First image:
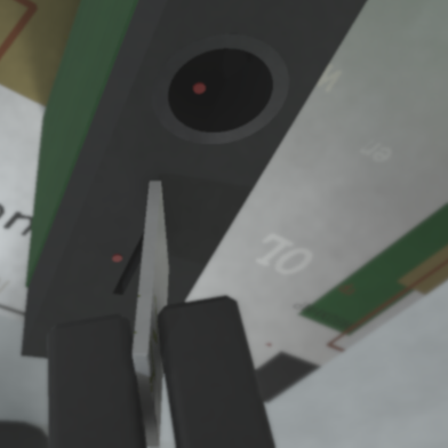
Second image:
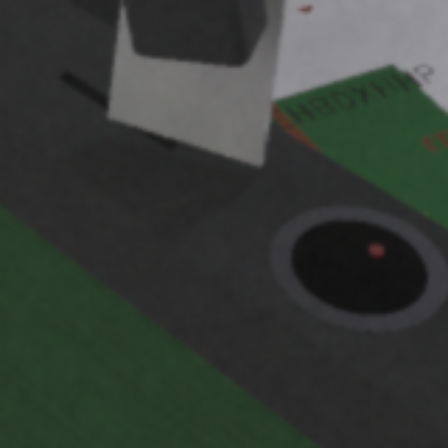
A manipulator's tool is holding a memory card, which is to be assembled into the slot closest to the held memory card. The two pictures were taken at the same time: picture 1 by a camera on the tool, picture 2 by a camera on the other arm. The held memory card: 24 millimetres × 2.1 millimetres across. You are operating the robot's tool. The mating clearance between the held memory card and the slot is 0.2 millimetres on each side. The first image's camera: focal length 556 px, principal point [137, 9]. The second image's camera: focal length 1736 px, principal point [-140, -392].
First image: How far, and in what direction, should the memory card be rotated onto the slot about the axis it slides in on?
23.8 degrees clockwise
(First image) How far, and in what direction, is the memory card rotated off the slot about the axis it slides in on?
23.8 degrees counterclockwise
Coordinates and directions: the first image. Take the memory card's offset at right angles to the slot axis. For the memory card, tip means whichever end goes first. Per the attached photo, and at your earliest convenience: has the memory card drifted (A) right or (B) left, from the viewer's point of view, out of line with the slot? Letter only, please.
A
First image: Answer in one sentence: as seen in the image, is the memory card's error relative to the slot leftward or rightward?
Its error is rightward.
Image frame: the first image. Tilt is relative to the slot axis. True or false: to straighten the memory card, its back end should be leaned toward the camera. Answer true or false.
false
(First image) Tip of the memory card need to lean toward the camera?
Yes
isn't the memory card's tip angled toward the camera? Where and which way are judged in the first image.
no
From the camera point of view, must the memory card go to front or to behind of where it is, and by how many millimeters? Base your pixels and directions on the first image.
To behind, 13 mm
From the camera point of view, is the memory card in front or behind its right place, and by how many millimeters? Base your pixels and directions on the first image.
In front, 13 mm
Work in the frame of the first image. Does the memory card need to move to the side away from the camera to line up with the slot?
Yes
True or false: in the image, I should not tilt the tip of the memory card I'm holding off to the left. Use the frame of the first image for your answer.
False
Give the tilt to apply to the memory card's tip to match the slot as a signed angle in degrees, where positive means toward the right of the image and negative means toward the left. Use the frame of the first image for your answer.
-9.7°
